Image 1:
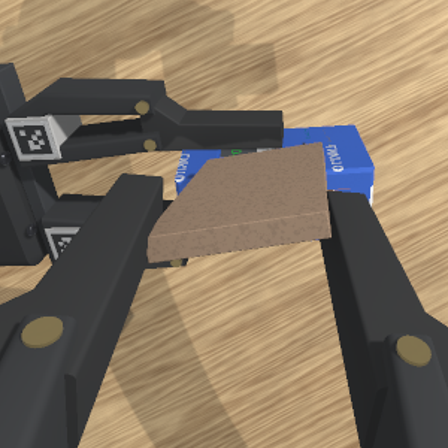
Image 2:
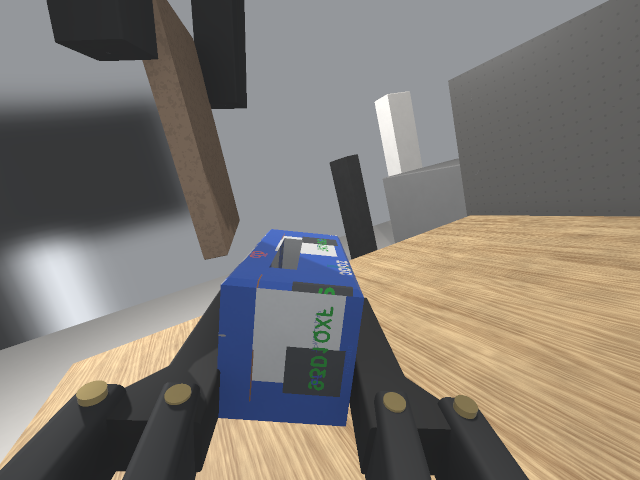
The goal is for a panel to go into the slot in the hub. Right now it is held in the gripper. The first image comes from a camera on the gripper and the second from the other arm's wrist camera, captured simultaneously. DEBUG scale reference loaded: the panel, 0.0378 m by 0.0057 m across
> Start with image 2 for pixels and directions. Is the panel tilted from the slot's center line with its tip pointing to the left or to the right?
right
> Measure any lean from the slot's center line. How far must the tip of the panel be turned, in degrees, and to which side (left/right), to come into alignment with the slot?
16 degrees, left
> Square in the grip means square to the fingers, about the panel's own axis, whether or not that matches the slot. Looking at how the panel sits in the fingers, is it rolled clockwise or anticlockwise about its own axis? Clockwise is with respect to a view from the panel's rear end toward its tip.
anticlockwise
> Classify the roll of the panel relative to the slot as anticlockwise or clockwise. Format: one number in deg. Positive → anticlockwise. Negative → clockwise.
+9
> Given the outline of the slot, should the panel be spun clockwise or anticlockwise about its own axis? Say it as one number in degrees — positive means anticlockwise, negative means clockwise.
-9
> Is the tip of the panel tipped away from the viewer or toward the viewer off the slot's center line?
away
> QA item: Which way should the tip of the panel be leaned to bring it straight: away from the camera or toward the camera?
The tip should be leaned 5° toward the camera.
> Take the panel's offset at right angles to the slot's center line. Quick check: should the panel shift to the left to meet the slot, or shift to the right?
It should shift to the right.
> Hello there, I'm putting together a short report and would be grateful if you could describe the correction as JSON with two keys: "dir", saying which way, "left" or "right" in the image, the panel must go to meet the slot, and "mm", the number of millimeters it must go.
{"dir": "right", "mm": 19.5}
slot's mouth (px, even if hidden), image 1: x=268, y=204
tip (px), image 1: x=266, y=159
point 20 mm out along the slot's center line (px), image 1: x=270, y=243
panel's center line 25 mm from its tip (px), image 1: x=256, y=184
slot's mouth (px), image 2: x=289, y=250
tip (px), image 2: x=225, y=236
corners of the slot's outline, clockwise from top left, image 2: x=284, y=238, x=302, y=239, x=296, y=269, x=269, y=267
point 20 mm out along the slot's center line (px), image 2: x=295, y=185
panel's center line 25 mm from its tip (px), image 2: x=202, y=152
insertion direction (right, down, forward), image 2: [-0.11, 0.97, 0.20]
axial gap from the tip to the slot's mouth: 0.0024 m
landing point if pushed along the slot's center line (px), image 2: x=225, y=244
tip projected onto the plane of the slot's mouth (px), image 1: x=265, y=155
